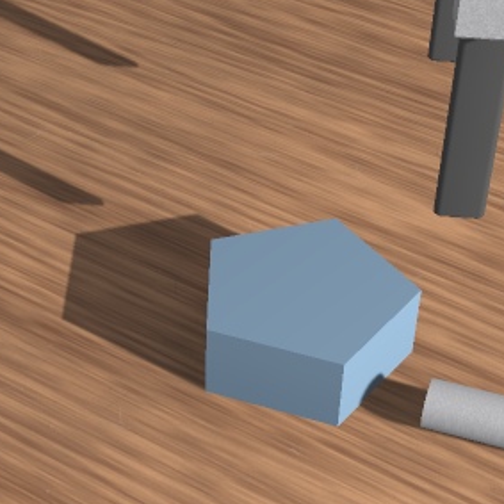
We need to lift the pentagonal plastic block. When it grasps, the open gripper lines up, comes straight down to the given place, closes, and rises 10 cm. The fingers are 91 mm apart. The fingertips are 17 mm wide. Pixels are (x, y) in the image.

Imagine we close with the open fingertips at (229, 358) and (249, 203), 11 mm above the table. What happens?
A finger hits the pentagonal plastic block on the way in.
